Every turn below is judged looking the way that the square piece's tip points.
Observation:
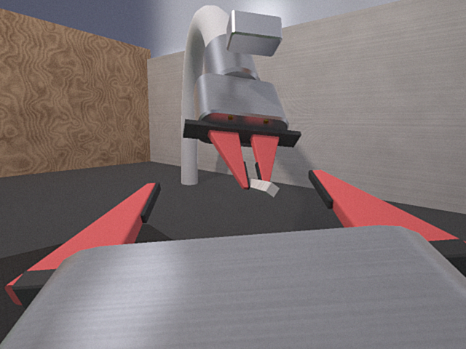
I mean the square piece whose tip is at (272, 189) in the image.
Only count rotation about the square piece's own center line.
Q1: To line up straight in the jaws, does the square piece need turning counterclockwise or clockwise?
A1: Clockwise
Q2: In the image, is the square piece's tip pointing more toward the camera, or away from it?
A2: Toward
